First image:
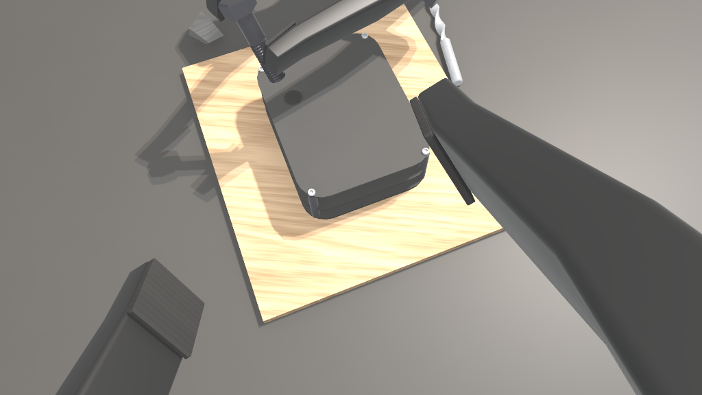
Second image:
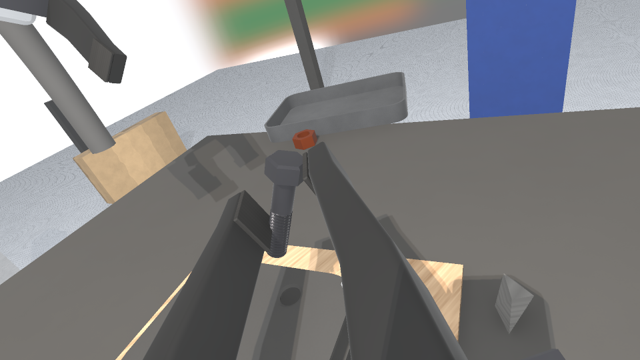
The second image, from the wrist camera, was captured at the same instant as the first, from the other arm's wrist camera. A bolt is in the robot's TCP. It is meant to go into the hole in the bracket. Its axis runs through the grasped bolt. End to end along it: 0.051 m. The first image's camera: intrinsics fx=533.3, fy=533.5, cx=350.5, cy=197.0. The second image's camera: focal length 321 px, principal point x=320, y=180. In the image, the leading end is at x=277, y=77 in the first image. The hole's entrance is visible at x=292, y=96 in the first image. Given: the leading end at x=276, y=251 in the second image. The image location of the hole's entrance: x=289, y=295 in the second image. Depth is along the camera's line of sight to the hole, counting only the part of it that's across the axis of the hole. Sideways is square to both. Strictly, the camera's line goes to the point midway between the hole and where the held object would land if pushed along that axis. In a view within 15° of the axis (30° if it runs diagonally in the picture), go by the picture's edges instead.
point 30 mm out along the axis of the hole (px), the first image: x=286, y=63
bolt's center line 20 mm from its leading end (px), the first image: x=261, y=47
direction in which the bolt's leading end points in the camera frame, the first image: [0.34, 0.63, 0.70]
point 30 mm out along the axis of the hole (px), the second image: x=269, y=253
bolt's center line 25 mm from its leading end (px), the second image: x=281, y=209
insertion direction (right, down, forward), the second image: [0.27, 0.82, 0.51]
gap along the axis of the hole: 23.8 mm
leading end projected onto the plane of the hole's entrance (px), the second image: x=291, y=283
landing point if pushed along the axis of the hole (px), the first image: x=283, y=102
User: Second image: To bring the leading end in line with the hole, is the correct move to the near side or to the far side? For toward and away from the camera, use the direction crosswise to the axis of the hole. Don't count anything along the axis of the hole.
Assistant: near side
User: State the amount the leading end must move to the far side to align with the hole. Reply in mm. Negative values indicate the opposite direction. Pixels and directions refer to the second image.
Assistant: -6.2
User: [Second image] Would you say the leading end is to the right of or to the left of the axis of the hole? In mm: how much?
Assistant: right, 3.3 mm
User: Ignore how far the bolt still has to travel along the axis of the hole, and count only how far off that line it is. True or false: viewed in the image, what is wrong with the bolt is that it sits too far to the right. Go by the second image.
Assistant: True
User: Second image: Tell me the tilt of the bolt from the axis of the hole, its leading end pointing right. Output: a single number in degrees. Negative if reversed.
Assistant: -23
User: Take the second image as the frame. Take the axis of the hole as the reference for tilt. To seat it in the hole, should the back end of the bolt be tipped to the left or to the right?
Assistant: left
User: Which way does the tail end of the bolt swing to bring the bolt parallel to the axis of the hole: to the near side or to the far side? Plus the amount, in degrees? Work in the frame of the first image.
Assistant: near side, 20°
